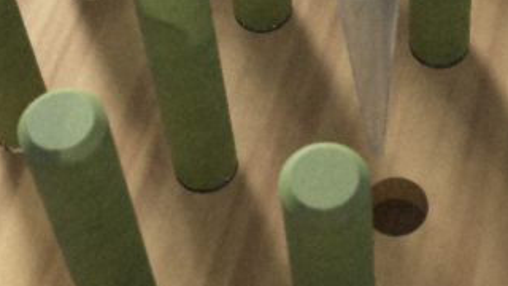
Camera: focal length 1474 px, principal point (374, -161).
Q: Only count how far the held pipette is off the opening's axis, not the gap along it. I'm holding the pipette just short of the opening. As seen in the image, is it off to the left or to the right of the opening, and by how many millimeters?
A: To the left, 2.0 mm
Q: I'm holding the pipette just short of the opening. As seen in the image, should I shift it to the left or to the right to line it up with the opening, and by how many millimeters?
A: To the right, 2.0 mm
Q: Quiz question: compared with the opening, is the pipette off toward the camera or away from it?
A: Toward it
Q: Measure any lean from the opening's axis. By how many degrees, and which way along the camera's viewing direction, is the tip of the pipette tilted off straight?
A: 3° toward the camera
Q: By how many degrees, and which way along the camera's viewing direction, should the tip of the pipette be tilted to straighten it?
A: 3° away from the camera
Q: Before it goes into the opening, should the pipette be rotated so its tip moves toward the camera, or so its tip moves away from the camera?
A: It should be rotated so its tip moves away from the camera.
